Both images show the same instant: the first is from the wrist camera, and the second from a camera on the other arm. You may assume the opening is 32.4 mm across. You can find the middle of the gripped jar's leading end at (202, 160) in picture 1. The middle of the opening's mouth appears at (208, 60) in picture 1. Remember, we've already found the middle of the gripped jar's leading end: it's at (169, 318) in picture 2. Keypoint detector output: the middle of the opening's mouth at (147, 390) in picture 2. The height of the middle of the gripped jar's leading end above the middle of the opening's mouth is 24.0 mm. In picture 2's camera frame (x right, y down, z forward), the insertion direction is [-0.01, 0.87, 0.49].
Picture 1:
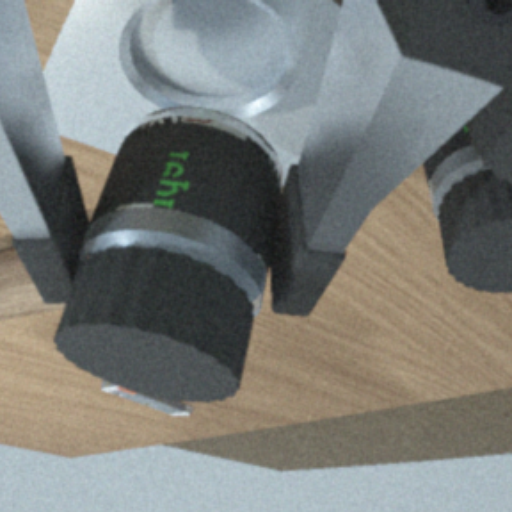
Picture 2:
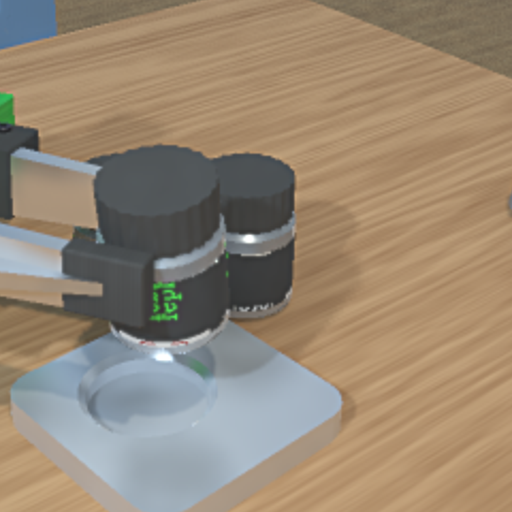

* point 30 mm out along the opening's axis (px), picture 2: (145, 294)
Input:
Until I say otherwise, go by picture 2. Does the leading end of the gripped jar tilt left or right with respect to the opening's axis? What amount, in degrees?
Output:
right, 4 deg
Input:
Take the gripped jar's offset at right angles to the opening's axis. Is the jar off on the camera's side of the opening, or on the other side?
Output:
the camera's side
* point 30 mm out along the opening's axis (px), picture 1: (201, 161)
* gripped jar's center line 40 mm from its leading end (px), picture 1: (149, 354)
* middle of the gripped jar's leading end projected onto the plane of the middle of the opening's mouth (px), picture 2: (170, 395)
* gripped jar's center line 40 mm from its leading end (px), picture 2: (156, 187)
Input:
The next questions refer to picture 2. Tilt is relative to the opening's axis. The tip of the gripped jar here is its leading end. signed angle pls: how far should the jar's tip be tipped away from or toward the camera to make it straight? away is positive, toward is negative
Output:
-7°
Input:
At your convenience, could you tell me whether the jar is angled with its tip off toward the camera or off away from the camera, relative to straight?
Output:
Away
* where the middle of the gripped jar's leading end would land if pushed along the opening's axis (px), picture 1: (208, 82)
